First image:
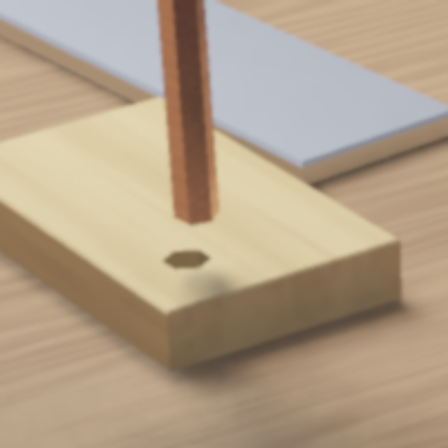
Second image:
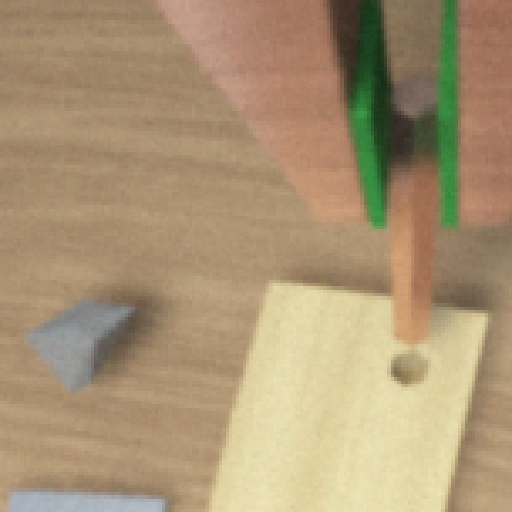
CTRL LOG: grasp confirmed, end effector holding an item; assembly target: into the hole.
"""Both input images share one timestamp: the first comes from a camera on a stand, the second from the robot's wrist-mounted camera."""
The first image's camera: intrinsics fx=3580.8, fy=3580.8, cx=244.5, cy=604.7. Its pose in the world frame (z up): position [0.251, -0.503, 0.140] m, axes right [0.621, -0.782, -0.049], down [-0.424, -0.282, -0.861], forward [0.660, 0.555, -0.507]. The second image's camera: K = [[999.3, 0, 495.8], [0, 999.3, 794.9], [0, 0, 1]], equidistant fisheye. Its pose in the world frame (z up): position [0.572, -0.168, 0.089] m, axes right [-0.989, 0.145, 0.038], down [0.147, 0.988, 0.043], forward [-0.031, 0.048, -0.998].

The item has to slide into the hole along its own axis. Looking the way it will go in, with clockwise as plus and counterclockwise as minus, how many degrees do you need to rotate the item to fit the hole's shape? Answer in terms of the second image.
+11°
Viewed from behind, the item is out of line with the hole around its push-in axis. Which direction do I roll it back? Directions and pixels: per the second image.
Clockwise
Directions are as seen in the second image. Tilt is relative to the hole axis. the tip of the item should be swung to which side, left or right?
right
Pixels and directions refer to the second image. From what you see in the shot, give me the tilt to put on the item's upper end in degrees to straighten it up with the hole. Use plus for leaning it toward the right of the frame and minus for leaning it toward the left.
-3°
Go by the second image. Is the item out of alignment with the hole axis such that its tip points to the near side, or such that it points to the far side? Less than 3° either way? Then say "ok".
ok
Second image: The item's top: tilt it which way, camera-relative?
Toward the camera.
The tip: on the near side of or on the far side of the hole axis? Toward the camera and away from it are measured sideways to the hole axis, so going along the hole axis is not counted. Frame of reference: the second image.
far side
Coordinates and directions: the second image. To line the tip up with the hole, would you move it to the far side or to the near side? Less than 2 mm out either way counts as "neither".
near side
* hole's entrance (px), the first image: (186, 259)
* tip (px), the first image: (196, 216)
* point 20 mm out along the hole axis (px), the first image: (177, 115)
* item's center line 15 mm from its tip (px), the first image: (188, 110)
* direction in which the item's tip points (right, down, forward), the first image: [0.06, 0.83, 0.56]
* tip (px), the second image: (411, 331)
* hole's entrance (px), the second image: (409, 368)
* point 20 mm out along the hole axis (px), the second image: (402, 314)
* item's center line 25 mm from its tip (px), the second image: (412, 246)
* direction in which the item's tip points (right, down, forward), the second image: [-0.08, -0.01, 1.00]
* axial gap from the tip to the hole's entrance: 7 mm
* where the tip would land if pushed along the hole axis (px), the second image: (413, 349)
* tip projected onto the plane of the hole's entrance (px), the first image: (200, 267)
